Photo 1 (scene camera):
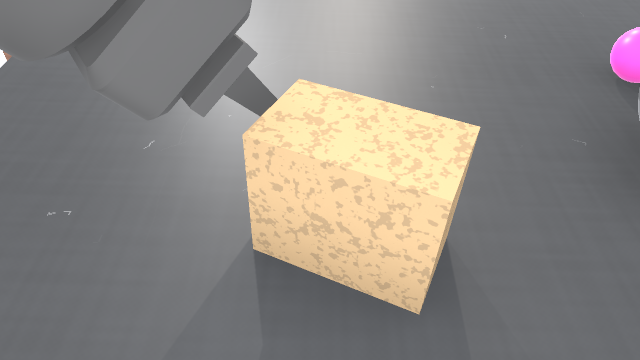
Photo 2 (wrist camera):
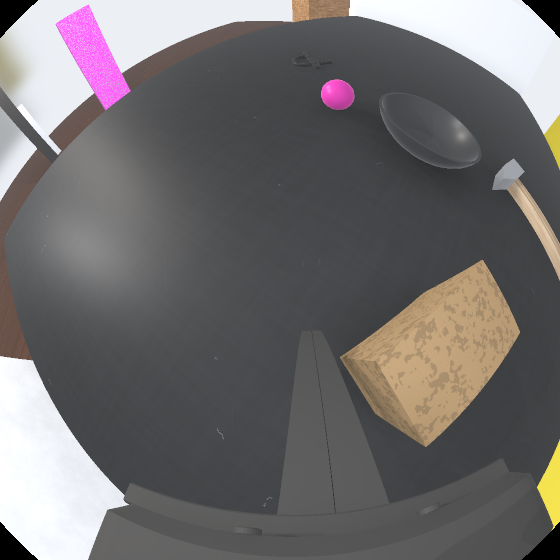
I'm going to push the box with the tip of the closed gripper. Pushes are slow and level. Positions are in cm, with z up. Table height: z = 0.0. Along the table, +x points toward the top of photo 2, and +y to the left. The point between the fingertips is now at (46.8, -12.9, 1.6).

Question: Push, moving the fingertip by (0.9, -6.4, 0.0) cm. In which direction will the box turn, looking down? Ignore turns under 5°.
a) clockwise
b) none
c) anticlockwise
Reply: a

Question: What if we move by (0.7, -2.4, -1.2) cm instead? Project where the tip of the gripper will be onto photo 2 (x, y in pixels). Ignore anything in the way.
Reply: (351, 322)
